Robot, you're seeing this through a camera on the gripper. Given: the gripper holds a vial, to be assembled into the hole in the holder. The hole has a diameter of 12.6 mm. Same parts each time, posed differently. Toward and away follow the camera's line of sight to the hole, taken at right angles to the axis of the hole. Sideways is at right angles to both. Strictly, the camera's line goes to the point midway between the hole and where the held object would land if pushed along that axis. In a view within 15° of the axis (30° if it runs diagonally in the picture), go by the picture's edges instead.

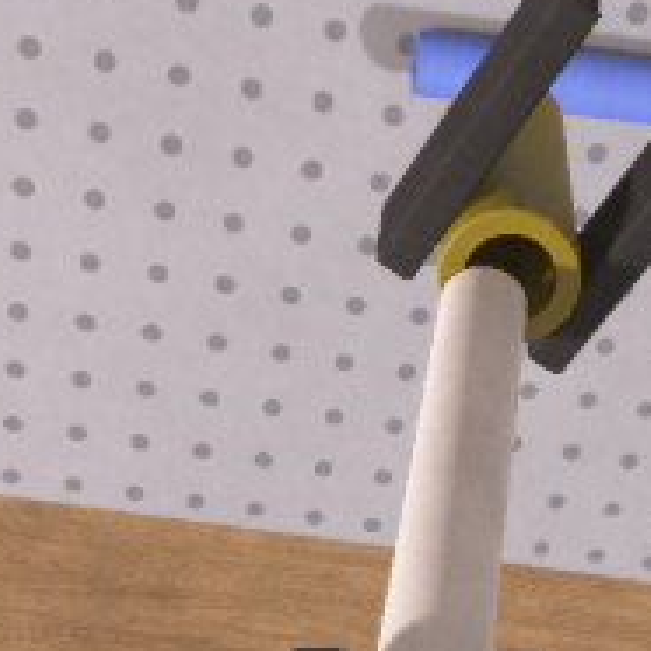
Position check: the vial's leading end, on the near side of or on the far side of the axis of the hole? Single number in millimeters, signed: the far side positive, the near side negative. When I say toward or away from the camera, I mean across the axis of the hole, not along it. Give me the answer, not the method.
2.0
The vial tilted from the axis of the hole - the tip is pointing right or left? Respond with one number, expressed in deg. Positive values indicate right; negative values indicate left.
4

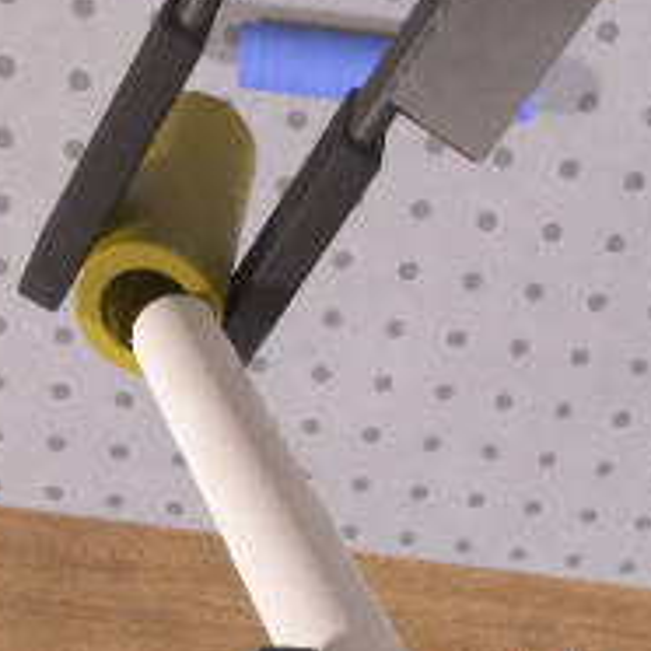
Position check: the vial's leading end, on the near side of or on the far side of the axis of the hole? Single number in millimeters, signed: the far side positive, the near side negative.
0.4
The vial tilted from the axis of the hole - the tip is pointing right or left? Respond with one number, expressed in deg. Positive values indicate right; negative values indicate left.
-20

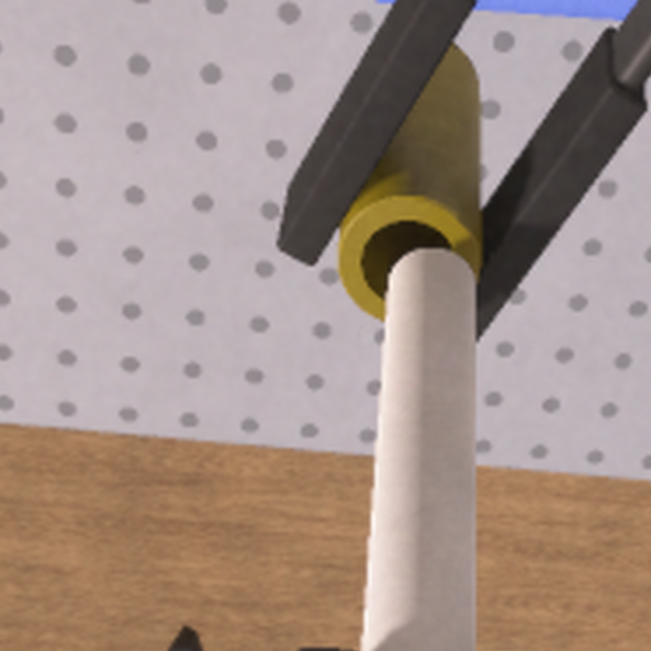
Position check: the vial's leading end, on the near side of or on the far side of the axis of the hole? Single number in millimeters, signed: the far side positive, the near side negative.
0.3
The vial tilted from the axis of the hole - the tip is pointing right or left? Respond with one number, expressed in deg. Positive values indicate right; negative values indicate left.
0

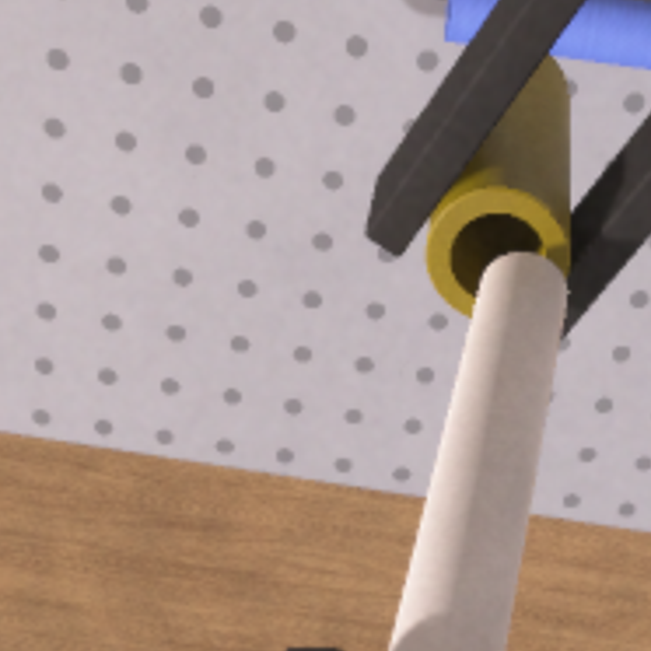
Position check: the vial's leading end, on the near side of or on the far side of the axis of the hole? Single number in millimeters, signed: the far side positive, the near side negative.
2.5
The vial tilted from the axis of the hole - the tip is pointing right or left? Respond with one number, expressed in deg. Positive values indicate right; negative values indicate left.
5

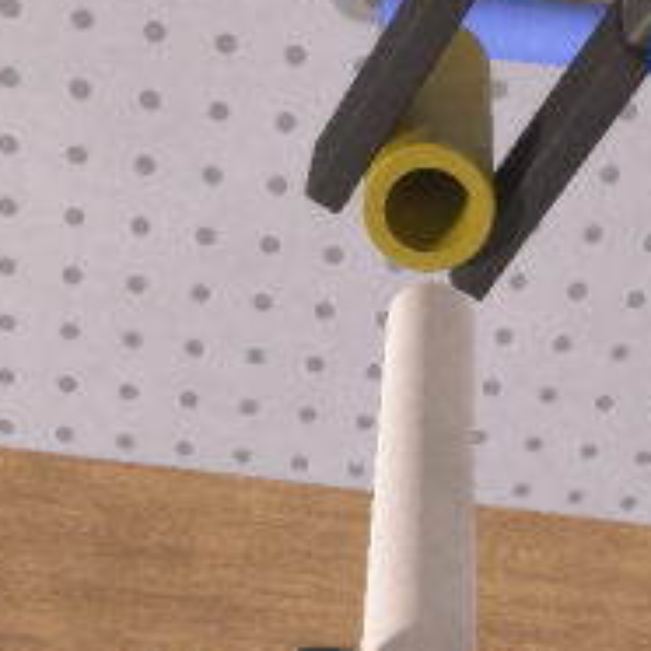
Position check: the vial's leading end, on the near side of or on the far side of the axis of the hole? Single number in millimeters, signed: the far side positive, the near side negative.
3.6
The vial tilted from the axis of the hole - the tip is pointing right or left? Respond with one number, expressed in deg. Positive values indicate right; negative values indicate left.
0

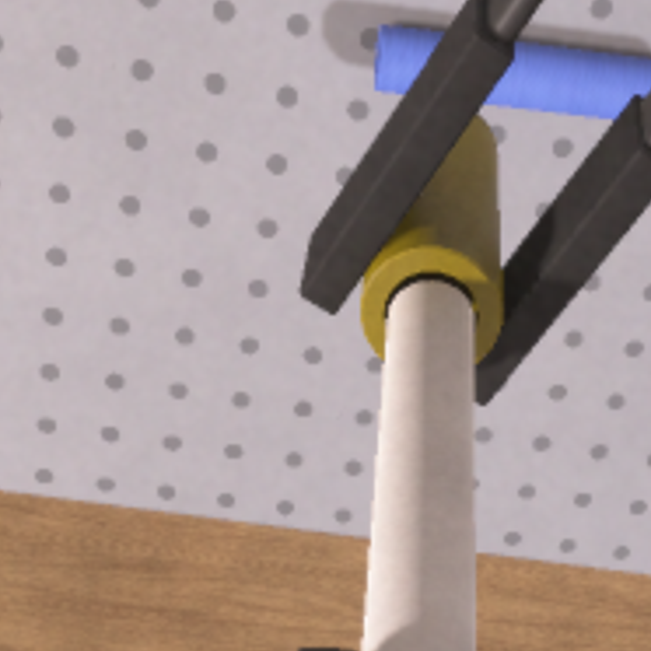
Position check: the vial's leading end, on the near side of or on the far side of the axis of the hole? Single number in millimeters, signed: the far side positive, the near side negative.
0.0
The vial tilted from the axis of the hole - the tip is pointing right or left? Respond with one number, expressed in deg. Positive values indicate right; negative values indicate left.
0
